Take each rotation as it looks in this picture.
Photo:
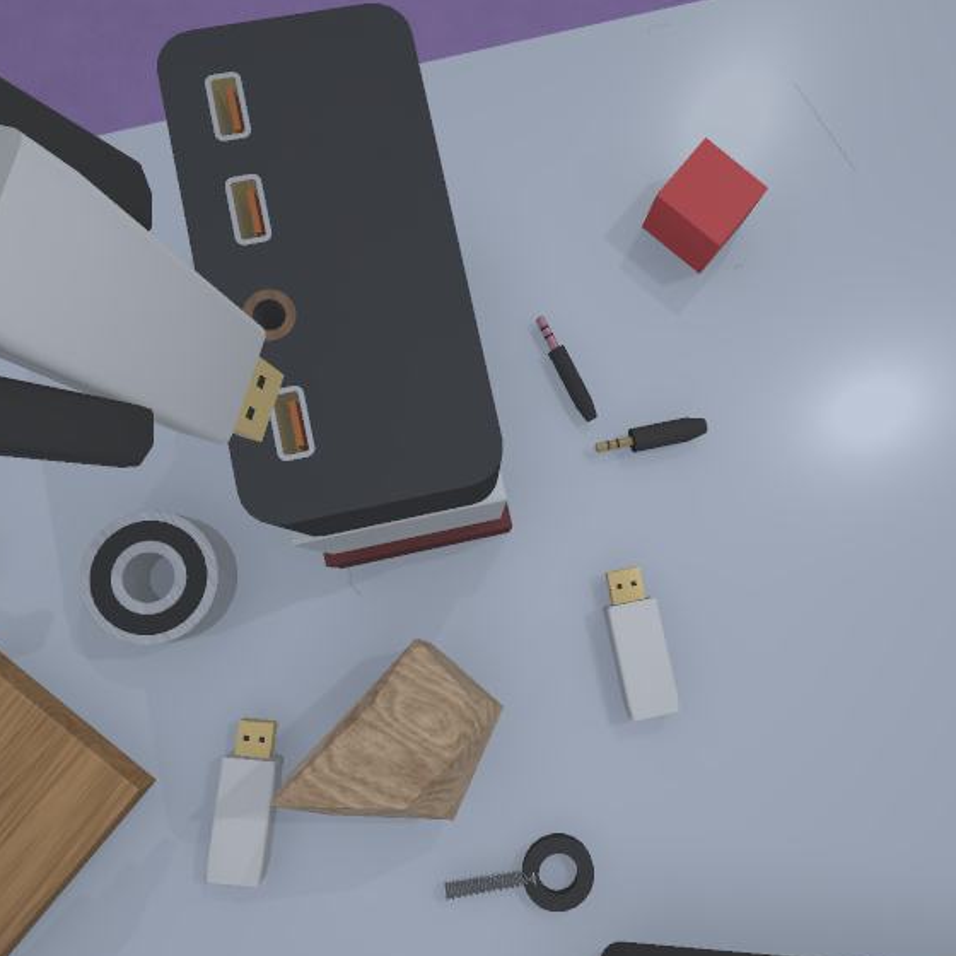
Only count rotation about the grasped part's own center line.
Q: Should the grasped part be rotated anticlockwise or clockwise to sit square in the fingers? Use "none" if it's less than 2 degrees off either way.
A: Anticlockwise

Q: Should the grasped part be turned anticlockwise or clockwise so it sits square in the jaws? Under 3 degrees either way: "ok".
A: Anticlockwise
